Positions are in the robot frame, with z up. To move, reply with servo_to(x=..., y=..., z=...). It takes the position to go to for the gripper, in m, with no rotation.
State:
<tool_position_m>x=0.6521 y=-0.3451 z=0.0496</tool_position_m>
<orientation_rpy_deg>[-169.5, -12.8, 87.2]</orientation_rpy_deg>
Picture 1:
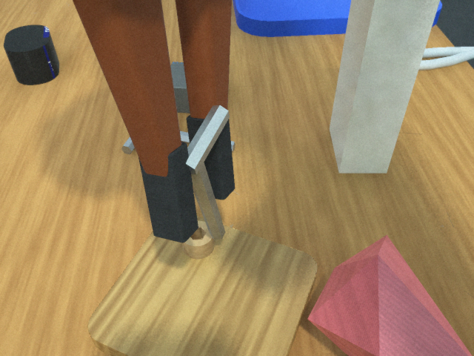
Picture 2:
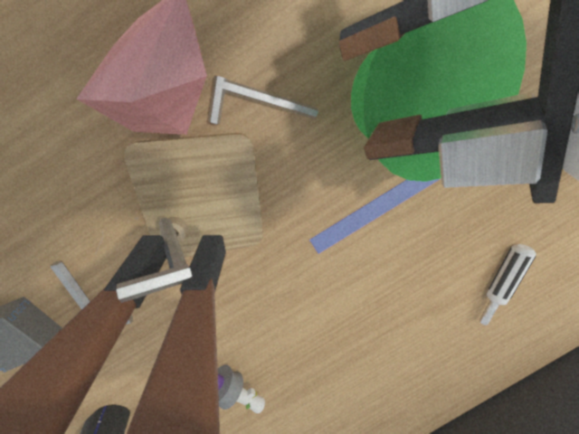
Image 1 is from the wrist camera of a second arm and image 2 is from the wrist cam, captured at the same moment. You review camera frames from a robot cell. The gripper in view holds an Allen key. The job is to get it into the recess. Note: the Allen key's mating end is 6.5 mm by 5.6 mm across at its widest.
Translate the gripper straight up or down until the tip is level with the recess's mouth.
servo_to(x=0.6521, y=-0.3451, z=0.0467)
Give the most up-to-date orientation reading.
[-169.5, -12.8, 87.2]
